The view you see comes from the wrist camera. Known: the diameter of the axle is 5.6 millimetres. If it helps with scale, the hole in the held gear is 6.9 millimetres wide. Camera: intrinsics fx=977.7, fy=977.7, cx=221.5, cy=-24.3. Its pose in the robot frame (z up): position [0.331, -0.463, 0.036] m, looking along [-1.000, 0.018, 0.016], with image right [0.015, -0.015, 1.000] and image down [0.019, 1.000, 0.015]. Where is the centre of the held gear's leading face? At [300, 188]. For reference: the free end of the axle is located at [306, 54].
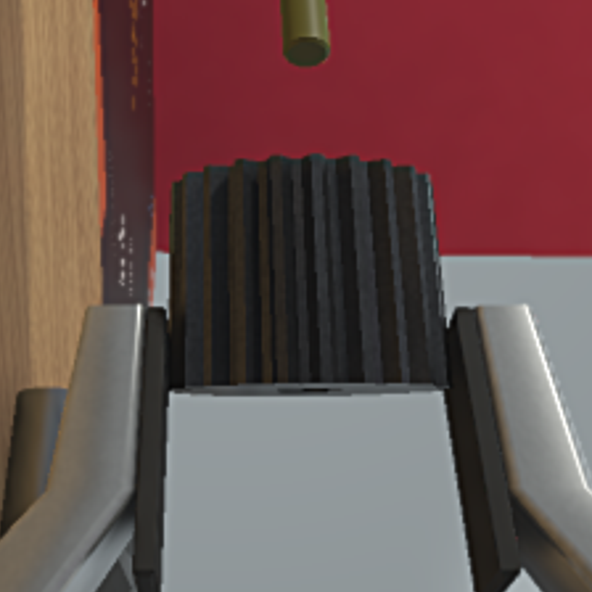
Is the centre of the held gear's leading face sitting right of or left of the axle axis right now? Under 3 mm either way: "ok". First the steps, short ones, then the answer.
Leading end at [300, 188], axle at [306, 54]
Gap along the axis ≈ 13.6 mm
Pushed straight on, it lands at [293, 92]
Its miss has a component of 15.6 px left
Scale that way ≈ 8.34 px/mm
Offset = 15.6 / 8.34 = 1.9 mm
So: ok

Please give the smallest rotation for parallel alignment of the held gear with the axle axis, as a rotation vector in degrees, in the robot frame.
[-1, 1, -19]

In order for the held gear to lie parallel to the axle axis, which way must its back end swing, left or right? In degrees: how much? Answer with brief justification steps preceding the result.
Leading end at [300, 188]
20 mm back along its center line: [308, 379]
If it were straight, that would be at [311, 363]
The difference has a component of 5.0 px left
At about 9.87 px/mm, that's 5.0 / 9.87 = 0.5 mm
Its back end leans asin(0.5 / 20) = 1° that way, so its leading end points right
So: right, 1°

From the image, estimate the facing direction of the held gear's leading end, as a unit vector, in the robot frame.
[-0.45, -0.89, -0.01]

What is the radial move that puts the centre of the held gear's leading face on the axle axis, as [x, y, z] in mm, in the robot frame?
[5.1, -5.1, 1.0]

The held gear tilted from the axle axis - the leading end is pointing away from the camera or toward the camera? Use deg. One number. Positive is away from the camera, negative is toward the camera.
-19

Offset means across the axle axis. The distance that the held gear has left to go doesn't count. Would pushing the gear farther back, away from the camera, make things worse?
Yes

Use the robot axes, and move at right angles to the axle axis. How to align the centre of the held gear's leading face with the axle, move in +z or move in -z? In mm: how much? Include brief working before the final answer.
Move right ≈ 1.9 mm, along [0.09, -0.09, 0.99]
Move away from the camera ≈ -7.0 mm, along [-0.70, 0.71, 0.12]
z: 1.9 × 0.99 + -7.0 × 0.12 = 1.0 mm
So: +z, 1.0 mm

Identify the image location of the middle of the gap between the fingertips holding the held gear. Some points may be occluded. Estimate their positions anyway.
[306, 329]

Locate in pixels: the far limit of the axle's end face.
[307, 67]

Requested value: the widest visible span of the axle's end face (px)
40 px

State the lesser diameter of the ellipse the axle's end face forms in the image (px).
25 px

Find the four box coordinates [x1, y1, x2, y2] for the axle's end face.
[287, 42, 326, 67]

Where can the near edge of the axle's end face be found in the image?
[306, 42]

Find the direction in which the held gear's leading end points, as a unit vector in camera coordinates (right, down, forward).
[-0.01, -0.90, 0.43]

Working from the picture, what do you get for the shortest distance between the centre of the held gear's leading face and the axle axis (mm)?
7.3 mm
